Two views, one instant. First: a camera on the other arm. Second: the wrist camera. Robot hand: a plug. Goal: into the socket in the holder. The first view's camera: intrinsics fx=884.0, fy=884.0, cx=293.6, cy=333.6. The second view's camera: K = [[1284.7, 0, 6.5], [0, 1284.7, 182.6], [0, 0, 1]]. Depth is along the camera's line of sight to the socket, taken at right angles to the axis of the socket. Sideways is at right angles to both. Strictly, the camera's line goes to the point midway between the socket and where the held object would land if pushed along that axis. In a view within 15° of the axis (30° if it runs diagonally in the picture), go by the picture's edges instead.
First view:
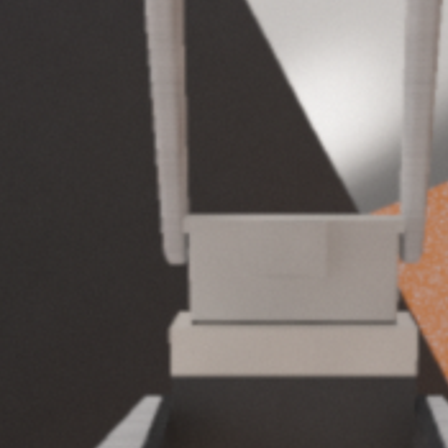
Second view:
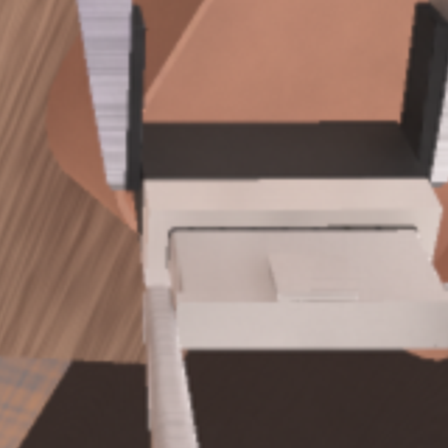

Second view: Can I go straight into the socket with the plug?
Yes. It's lined up and straight, so guide it straight in.
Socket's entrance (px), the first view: (294, 319)
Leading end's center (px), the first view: (294, 316)
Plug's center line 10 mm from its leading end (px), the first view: (294, 254)
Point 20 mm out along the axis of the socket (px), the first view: (294, 194)
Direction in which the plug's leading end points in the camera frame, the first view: [0.00, 0.97, 0.23]
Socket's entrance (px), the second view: (290, 248)
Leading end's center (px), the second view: (291, 250)
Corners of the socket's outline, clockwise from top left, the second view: (168, 227), (418, 225), (410, 269), (165, 270)
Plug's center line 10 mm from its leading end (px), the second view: (305, 296)
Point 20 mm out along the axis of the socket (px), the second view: (320, 344)
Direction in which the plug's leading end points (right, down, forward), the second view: [0.01, -0.53, 0.85]
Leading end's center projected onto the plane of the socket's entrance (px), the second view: (290, 248)
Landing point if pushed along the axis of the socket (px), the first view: (294, 319)
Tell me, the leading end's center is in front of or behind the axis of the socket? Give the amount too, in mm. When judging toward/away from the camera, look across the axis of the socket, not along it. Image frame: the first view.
0.0 mm
